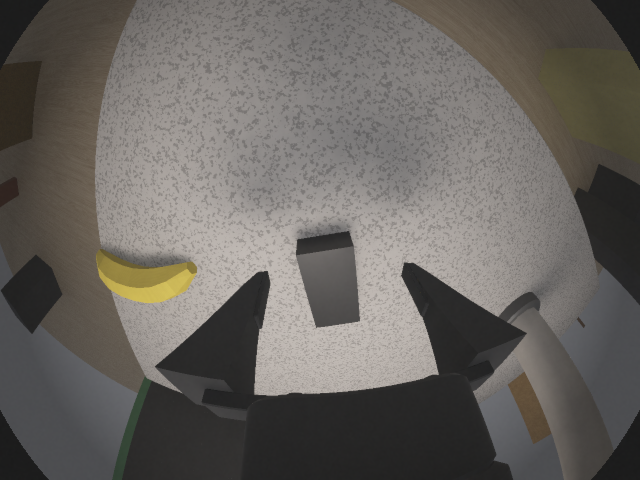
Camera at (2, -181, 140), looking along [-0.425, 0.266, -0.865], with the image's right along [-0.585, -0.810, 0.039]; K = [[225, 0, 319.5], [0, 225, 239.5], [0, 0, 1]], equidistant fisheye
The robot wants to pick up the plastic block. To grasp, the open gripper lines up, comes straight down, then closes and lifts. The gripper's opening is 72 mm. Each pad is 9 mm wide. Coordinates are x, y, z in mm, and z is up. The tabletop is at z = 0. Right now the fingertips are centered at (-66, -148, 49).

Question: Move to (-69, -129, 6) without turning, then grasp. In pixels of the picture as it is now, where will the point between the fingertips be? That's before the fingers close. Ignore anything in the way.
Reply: (311, 253)

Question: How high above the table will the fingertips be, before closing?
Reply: 6 mm

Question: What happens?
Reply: It's held firmly, and lifts cleanly.

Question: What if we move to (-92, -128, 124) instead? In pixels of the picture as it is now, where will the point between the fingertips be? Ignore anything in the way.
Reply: (345, 440)

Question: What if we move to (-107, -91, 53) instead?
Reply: (301, 351)
